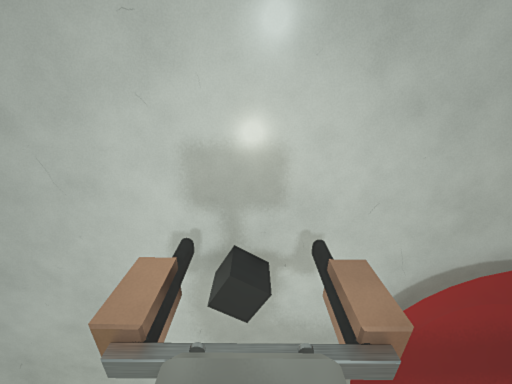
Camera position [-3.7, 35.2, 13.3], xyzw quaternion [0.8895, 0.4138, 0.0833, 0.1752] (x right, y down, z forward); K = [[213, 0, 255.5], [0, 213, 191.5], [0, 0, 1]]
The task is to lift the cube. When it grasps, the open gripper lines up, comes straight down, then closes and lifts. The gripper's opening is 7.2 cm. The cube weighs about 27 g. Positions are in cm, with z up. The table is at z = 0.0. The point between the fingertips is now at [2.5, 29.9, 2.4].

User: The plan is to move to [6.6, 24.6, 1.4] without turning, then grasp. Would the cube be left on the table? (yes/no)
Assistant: yes

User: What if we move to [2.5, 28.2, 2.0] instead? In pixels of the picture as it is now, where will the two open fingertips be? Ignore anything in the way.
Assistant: [178, 255] and [288, 256]

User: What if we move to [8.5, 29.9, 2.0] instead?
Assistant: [257, 294] and [357, 295]
